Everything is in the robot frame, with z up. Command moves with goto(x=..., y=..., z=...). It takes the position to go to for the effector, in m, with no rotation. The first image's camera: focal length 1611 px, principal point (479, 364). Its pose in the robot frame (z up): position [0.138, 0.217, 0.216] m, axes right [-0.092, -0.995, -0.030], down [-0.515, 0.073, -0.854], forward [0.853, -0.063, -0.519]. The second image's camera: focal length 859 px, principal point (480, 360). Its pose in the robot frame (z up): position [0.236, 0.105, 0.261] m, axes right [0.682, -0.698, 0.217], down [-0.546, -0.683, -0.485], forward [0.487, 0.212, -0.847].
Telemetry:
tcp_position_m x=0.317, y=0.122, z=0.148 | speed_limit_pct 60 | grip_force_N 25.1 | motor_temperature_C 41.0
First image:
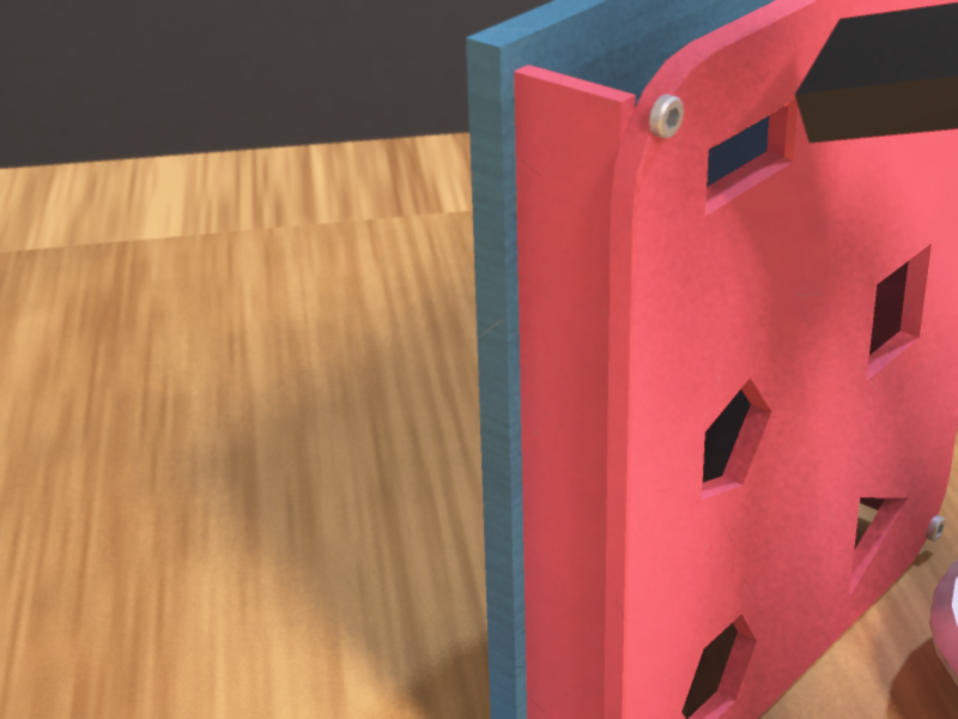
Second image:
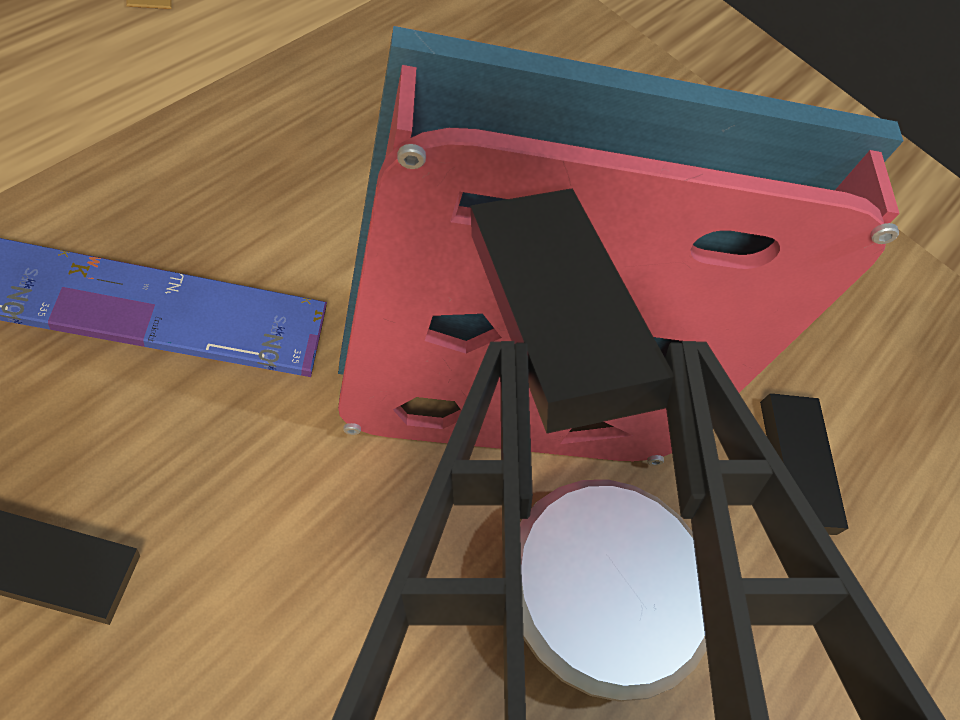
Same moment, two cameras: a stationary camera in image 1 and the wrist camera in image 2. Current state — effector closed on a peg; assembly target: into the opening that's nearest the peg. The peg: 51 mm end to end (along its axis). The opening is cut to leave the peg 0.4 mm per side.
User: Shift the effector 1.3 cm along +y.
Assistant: goto(x=0.317, y=0.135, z=0.148)

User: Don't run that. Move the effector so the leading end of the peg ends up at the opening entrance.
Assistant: goto(x=0.325, y=0.129, z=0.134)
